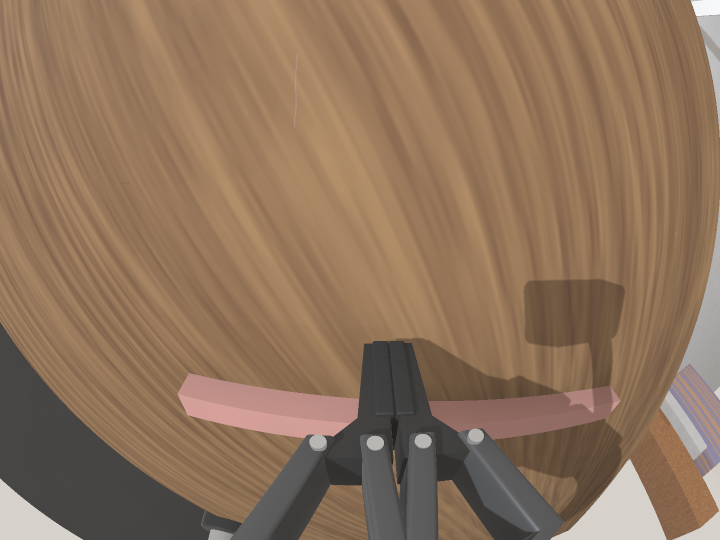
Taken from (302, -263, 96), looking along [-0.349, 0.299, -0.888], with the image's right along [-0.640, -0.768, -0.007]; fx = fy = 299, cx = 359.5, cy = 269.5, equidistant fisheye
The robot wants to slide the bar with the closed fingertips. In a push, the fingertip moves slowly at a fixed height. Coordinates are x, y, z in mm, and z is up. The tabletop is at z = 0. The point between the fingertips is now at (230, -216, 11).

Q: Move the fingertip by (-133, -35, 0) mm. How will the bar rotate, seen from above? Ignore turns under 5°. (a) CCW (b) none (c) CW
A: c

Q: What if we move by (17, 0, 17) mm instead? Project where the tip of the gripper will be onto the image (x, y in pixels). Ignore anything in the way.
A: (359, 370)

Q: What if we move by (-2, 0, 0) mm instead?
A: (389, 365)
